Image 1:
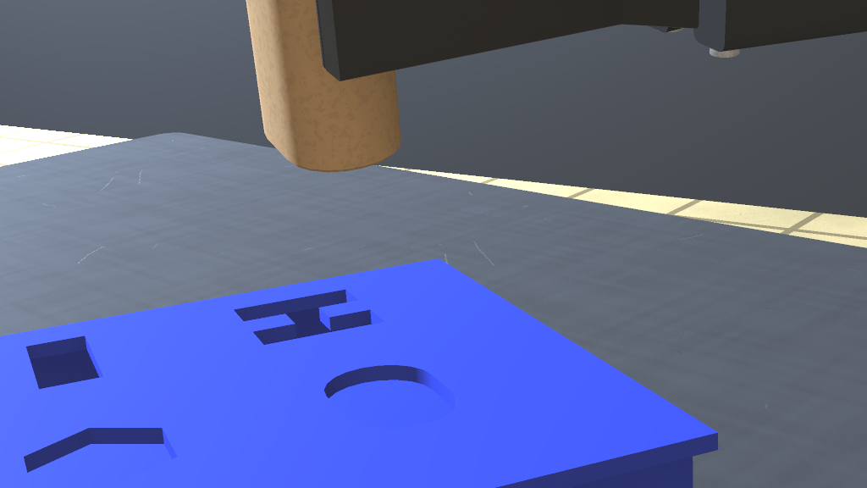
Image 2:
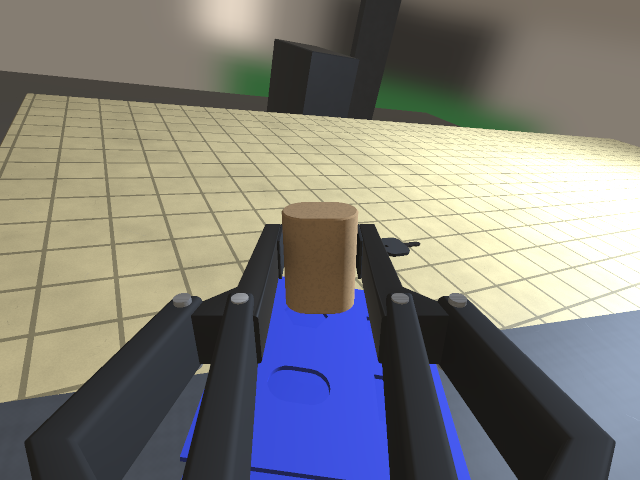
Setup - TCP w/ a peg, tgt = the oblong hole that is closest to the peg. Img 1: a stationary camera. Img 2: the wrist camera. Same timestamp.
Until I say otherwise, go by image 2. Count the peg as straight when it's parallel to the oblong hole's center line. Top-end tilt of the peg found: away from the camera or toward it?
The top end is tilted 4° away from the camera.
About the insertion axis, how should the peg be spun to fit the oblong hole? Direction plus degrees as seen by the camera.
CW 2°
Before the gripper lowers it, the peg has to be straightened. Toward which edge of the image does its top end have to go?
Right
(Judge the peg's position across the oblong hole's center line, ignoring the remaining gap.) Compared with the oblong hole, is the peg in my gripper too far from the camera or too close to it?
It's too far from the camera.
